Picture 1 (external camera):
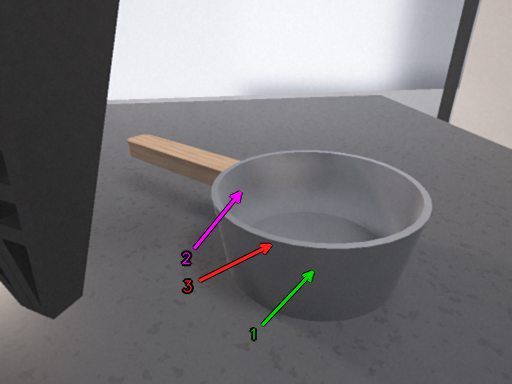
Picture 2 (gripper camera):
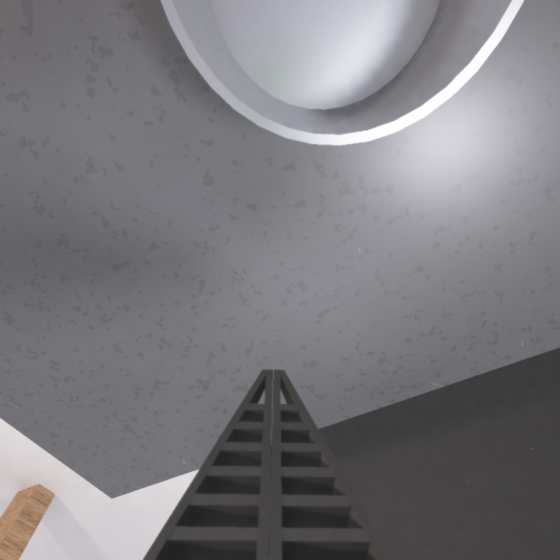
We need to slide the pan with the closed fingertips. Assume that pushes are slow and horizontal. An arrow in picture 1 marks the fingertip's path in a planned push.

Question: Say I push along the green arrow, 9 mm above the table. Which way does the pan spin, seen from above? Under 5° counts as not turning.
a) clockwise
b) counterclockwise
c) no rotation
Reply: b
